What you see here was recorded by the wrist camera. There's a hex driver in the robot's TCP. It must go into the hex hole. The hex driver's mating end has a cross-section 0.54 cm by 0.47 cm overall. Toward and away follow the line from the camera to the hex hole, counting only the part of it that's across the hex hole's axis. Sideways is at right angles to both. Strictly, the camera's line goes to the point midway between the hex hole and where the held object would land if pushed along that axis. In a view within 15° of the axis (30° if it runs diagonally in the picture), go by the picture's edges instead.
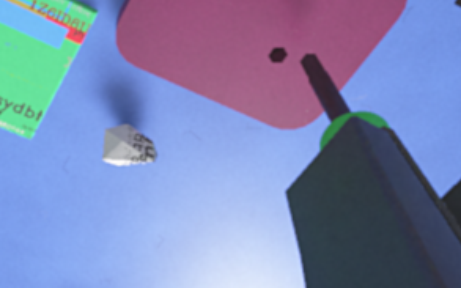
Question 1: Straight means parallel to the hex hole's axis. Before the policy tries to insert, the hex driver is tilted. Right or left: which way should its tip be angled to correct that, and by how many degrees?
Right, 1.9 degrees
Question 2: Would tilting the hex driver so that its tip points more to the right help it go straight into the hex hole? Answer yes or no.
yes
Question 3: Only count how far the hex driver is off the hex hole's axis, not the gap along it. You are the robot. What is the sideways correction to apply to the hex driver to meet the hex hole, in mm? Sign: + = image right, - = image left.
-7 mm
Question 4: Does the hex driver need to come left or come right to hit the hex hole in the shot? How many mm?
Left, 7 mm
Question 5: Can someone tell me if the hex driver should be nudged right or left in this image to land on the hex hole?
It should be nudged left.
